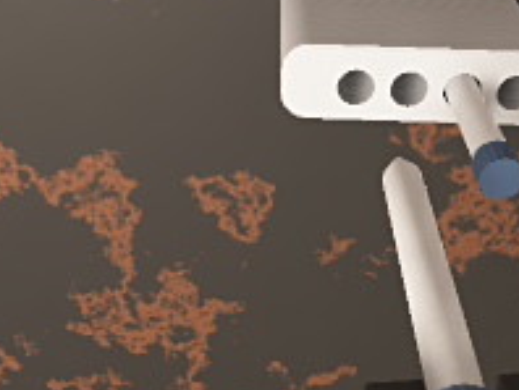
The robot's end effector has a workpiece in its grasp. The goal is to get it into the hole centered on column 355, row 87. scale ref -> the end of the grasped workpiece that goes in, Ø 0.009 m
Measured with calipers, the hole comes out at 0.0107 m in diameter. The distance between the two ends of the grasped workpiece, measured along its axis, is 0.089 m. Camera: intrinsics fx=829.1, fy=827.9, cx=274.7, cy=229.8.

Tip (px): (397, 161)
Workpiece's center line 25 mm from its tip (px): (412, 218)
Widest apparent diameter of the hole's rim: 38 px
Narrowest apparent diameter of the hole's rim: 35 px
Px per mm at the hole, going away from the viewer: 3.3
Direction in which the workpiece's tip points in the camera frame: [0.00, -0.56, 0.83]
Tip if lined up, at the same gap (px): (370, 163)
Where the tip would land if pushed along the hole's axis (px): (378, 85)
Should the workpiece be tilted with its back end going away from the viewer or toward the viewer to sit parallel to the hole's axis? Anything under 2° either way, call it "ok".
ok
